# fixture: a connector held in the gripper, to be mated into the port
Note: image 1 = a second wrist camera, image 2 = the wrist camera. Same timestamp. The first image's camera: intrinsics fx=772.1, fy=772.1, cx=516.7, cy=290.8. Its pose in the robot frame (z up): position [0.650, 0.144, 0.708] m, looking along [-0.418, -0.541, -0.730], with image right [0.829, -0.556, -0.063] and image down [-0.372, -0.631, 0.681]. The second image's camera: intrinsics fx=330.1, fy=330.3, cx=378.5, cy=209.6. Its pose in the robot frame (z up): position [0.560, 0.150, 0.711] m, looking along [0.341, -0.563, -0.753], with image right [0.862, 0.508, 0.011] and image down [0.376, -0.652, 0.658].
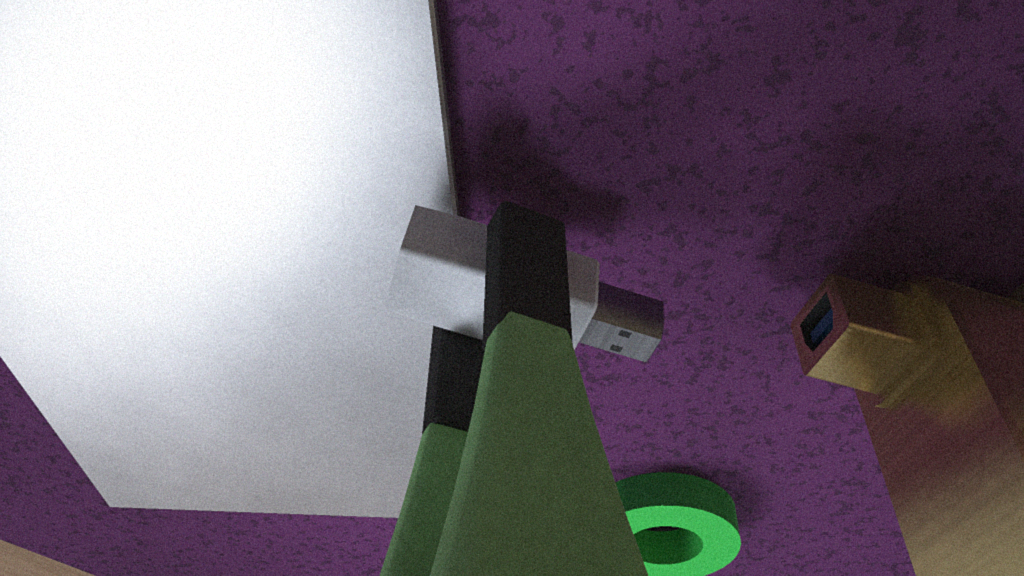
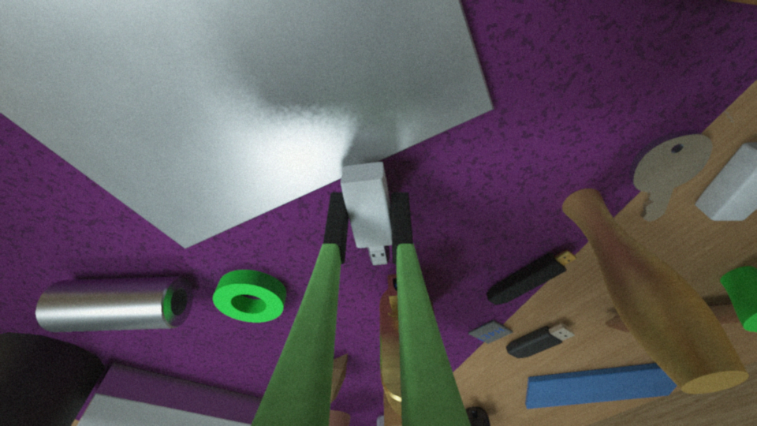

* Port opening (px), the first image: (817, 324)
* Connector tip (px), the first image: (654, 334)
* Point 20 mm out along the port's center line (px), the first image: (705, 293)
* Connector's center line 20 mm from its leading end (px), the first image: (534, 298)
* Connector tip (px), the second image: (380, 258)
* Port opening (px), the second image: (401, 283)
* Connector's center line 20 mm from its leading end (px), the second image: (372, 221)
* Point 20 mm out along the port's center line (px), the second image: (396, 256)
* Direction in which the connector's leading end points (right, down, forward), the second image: [0.15, 0.77, 0.62]
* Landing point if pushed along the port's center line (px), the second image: (389, 295)
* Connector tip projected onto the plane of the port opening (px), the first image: (805, 373)
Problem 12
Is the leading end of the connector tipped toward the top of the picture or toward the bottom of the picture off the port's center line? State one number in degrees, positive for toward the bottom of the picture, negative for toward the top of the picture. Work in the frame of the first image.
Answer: 2
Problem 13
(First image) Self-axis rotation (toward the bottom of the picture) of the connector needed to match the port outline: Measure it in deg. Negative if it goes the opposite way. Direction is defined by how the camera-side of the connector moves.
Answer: -1
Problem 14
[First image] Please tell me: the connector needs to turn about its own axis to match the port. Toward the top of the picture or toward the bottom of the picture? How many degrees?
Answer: 1° up
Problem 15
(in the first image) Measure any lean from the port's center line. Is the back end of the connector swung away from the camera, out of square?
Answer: Yes
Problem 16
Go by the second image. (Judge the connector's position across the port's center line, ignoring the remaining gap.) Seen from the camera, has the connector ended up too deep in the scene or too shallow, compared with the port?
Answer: Too shallow
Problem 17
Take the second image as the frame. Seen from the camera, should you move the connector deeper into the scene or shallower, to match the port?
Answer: Deeper
